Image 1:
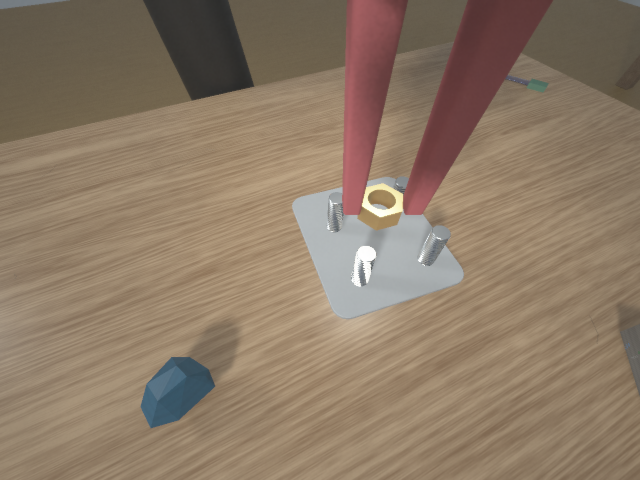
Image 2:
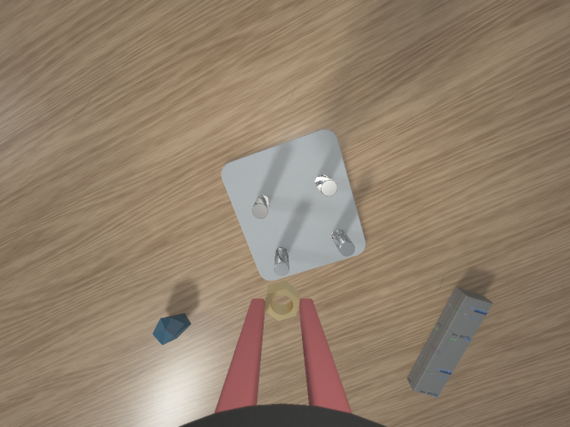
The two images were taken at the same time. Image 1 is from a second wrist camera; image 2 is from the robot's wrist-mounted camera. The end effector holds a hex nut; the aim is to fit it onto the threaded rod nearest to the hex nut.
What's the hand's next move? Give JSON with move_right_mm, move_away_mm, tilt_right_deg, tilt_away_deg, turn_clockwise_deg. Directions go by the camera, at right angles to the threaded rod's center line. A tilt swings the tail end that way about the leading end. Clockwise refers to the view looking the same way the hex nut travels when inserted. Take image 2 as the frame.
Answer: {"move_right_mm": 0.0, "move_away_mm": 0.0, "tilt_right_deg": 0, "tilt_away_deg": 0, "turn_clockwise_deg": 0}
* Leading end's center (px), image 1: (377, 213)
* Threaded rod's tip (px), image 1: (366, 253)
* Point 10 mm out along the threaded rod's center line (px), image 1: (370, 241)
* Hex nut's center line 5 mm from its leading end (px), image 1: (380, 205)
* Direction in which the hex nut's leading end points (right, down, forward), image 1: [0.00, 0.59, 0.81]
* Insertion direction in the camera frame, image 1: [0.00, 0.59, 0.81]
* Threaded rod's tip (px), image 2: (281, 269)
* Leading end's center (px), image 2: (281, 295)
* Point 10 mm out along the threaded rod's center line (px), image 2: (281, 277)
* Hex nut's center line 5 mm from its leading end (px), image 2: (281, 301)
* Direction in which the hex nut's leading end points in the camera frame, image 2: [0.01, -0.26, 0.97]
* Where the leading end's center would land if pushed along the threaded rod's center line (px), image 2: (281, 269)
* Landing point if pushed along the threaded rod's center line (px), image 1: (366, 253)
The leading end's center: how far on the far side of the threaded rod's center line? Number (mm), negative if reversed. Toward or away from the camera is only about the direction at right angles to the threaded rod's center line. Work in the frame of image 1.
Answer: 0
